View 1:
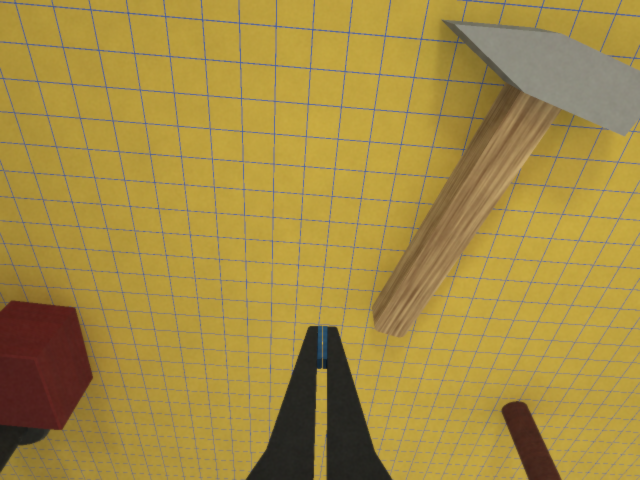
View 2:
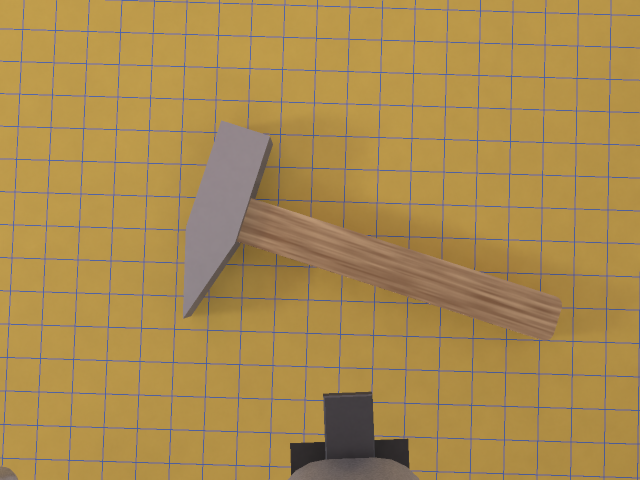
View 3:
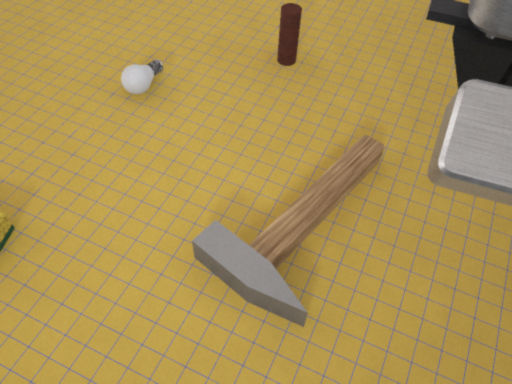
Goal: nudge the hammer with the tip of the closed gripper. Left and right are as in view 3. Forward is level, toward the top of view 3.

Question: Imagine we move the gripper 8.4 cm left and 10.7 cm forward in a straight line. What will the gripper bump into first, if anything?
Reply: Nothing
